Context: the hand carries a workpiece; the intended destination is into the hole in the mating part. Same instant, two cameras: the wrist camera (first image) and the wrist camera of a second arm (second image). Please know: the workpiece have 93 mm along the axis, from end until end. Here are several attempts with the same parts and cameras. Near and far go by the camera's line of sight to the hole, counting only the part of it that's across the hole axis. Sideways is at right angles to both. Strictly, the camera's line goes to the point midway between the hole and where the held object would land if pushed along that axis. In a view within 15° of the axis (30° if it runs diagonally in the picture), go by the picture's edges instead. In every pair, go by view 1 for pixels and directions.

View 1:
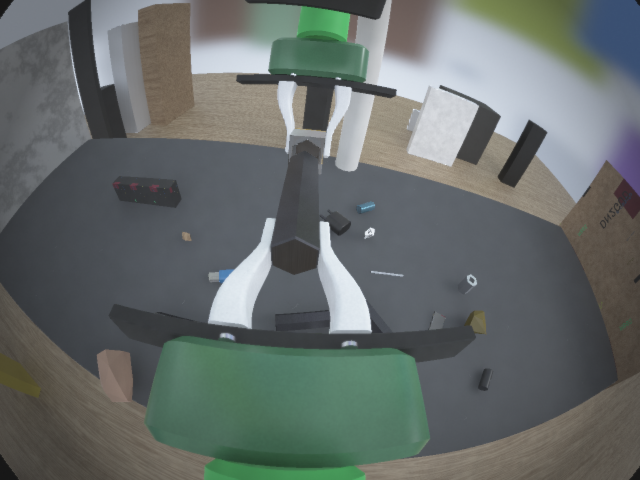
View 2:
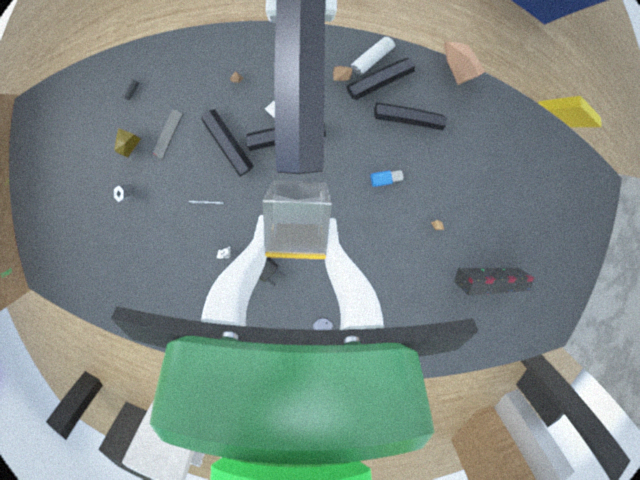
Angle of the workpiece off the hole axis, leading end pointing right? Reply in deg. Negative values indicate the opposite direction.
-4
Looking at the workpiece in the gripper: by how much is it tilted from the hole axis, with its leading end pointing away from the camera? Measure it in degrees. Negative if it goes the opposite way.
-2
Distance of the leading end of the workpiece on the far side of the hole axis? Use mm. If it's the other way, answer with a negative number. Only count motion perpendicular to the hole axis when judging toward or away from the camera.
5

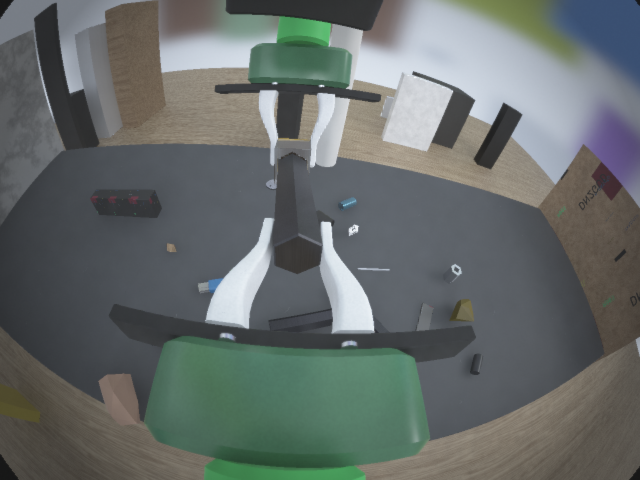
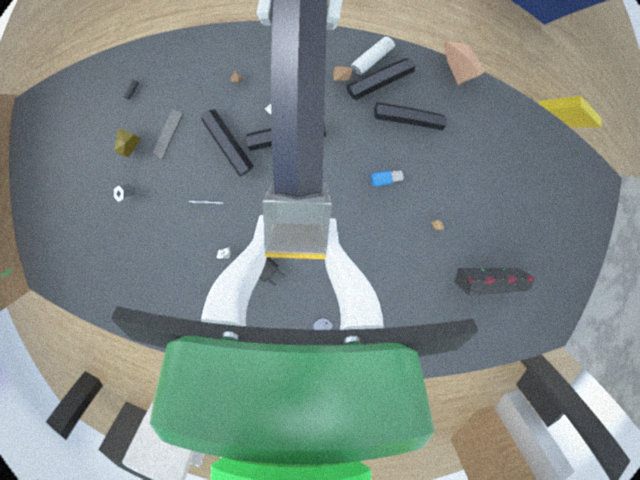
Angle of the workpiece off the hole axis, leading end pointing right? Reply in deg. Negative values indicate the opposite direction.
-3
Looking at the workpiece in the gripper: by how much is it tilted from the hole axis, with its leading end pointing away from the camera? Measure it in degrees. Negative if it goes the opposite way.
1
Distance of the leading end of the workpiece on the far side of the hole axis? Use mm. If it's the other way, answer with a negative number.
0

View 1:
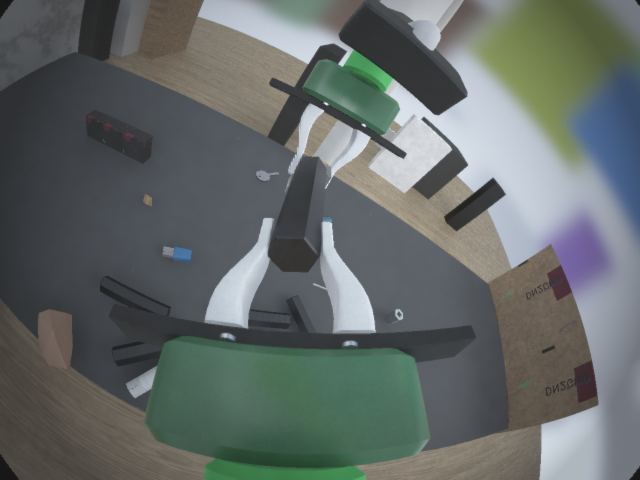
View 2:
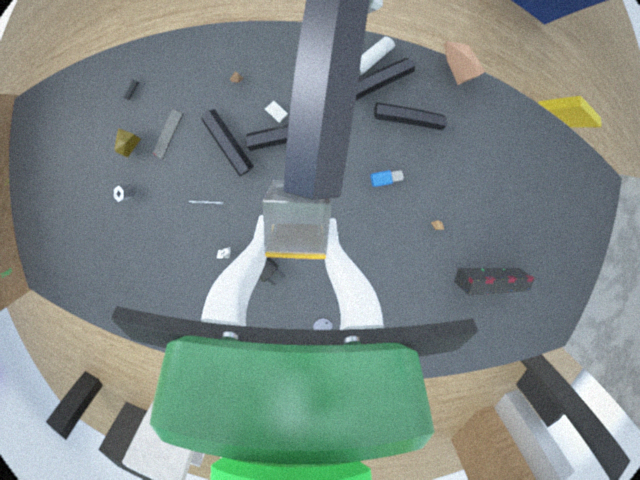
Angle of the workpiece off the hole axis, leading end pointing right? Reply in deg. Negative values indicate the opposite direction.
2
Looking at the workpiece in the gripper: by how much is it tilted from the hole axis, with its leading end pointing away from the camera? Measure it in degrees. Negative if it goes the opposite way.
1
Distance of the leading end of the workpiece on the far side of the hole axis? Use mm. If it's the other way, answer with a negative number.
-16

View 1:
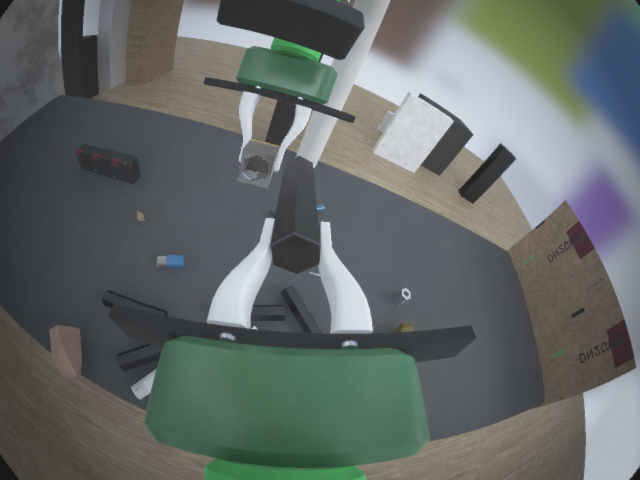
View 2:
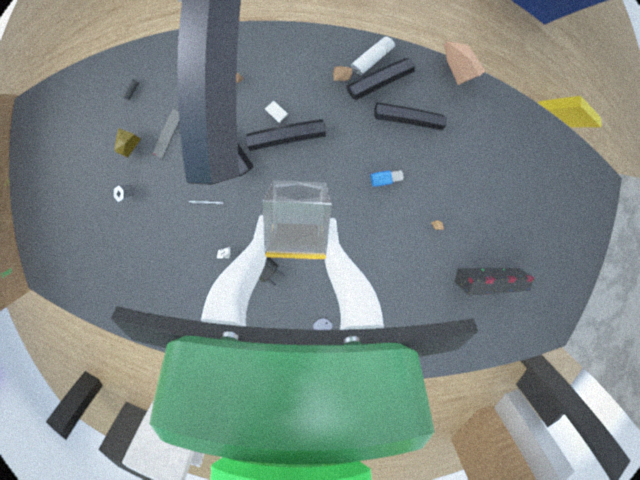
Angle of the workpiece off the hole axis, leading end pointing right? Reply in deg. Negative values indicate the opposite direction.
-1
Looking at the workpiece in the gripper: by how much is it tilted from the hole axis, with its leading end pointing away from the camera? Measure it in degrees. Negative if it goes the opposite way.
4
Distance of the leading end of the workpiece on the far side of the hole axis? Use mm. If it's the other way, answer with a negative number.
-15

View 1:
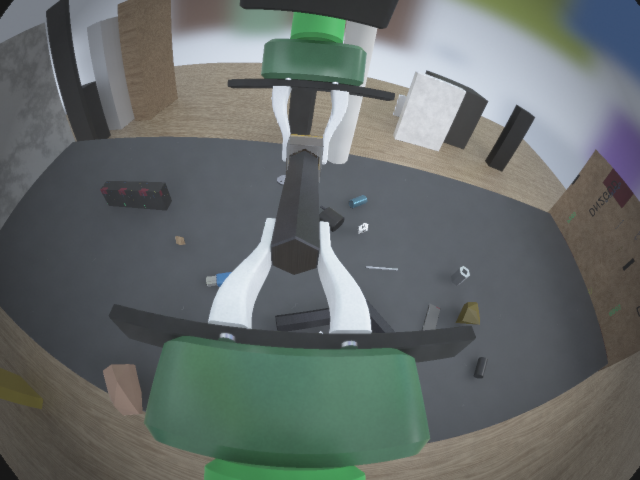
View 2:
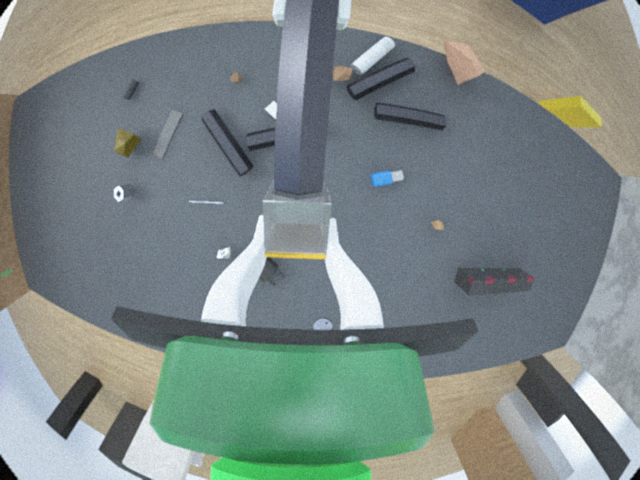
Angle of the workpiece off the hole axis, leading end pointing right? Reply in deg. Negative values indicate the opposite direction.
0
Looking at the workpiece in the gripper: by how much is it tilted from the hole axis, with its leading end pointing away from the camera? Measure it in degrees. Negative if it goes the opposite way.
0
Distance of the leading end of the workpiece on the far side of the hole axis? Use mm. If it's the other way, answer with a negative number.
0

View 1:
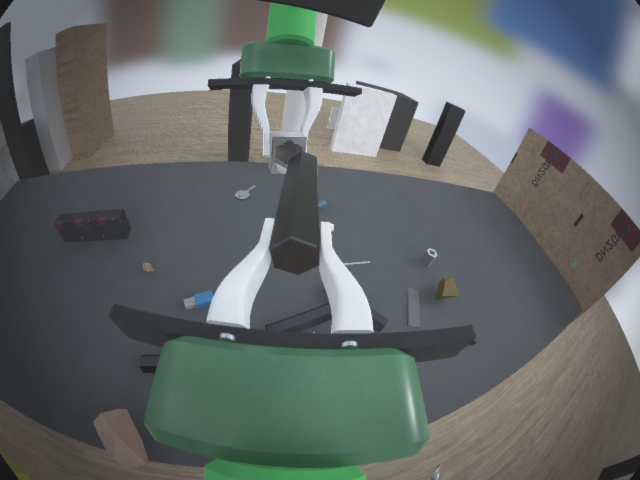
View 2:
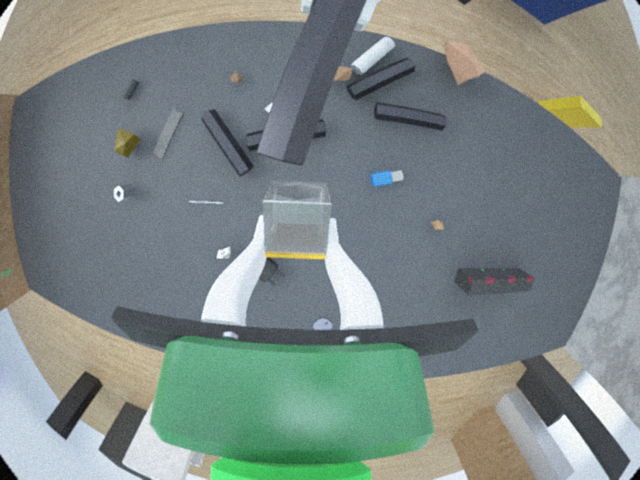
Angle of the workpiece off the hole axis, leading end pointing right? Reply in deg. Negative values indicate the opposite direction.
16
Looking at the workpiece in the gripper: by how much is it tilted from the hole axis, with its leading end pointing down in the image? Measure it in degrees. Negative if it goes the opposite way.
-5
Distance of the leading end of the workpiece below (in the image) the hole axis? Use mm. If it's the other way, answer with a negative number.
4
